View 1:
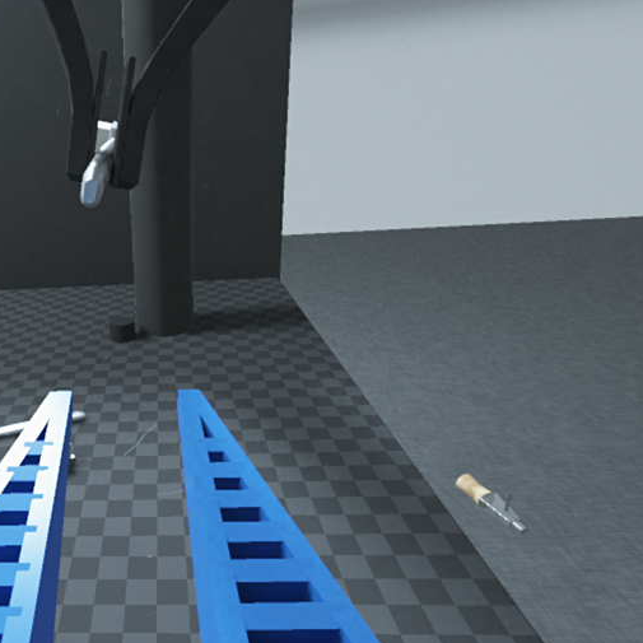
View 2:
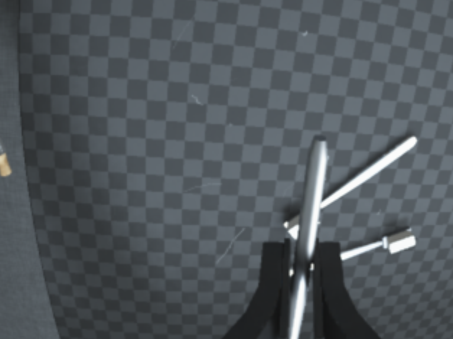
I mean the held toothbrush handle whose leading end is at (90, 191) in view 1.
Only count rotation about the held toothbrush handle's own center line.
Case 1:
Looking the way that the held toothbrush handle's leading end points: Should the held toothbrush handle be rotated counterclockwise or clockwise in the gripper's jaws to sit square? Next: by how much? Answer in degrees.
0°
